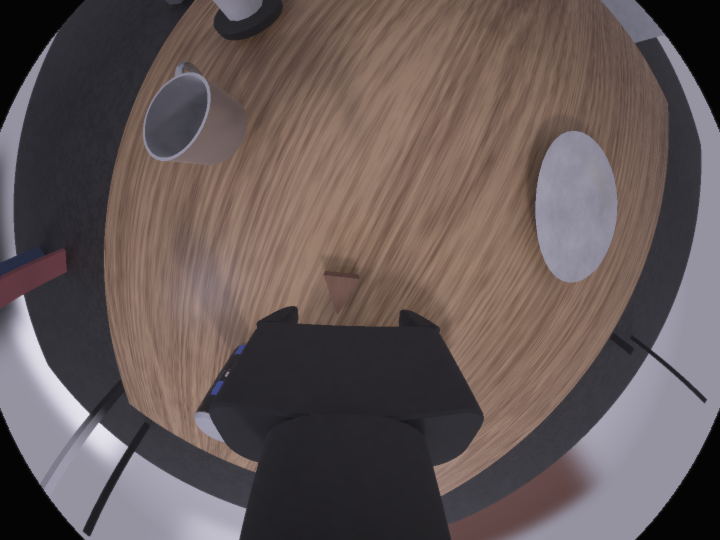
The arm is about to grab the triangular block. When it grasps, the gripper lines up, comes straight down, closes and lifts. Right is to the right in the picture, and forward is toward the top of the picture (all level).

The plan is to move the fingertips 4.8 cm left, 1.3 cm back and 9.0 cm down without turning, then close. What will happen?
A finger hits the triangular block on the way in.

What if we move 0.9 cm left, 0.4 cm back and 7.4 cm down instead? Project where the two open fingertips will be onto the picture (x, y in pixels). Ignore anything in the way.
[304, 282] and [377, 284]

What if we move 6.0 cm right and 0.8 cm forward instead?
[378, 303] and [471, 304]
